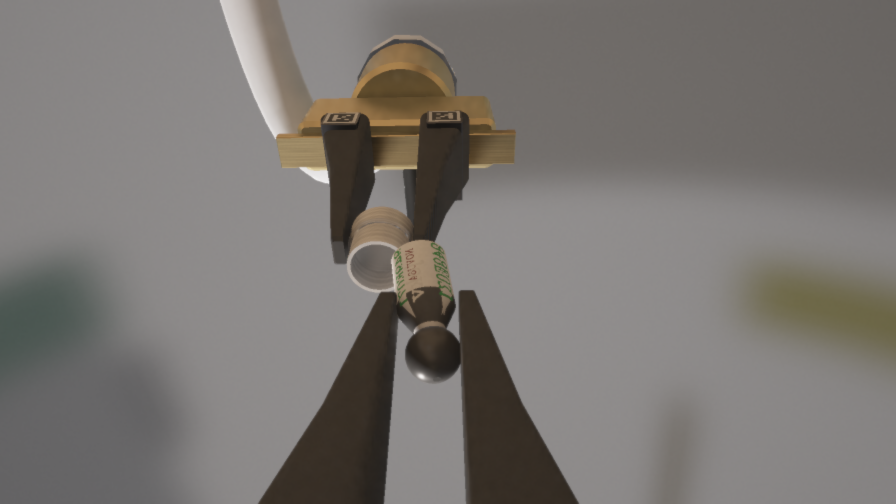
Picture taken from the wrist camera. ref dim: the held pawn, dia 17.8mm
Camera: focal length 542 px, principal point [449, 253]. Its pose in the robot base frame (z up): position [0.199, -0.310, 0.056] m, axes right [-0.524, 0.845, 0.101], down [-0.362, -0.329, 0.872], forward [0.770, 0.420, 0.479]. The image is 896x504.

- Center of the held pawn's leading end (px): [418, 258]
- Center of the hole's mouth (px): [377, 267]
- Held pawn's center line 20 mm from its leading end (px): [426, 306]
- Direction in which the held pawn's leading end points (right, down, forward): [-0.15, -0.72, 0.68]
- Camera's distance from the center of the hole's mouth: 19.6 cm
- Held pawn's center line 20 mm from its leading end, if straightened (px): [416, 295]
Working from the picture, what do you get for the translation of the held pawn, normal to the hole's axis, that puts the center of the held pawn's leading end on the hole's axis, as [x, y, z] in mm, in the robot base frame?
[9.3, -13.9, 10.9]
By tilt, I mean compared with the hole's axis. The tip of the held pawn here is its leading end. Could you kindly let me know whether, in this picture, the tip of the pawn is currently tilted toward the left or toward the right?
The tip is tilted toward the left.
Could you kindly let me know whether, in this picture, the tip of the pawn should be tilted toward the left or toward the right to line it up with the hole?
The tip should be tilted toward the right.
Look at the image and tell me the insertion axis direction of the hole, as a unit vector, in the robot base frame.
[0.85, 0.52, -0.07]
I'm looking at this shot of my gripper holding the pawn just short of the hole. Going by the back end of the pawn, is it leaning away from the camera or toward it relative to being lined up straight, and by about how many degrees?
Away from the camera, 12.5°
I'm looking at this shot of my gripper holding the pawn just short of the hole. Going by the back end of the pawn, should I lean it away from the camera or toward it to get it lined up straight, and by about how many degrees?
Toward the camera, 12.5°
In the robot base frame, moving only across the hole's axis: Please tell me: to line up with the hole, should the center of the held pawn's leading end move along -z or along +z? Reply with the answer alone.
+z
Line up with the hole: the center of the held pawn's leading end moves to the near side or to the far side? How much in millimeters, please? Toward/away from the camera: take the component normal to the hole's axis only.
15 mm to the far side
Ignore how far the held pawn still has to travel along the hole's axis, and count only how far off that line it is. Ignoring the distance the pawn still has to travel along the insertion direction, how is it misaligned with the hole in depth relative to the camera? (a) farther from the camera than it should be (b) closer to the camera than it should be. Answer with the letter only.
b
